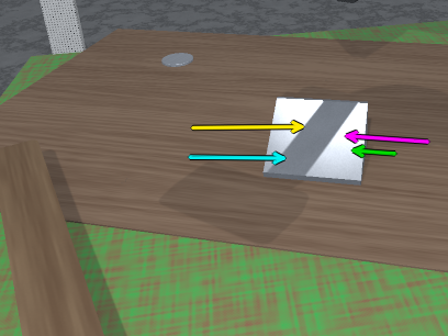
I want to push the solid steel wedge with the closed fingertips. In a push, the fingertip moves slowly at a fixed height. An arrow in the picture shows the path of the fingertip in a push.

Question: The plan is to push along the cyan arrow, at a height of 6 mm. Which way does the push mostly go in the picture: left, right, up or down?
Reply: right

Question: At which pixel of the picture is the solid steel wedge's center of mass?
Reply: (318, 139)

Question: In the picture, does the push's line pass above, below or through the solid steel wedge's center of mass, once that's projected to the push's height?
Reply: Below it

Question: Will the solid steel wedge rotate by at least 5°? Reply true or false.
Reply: true
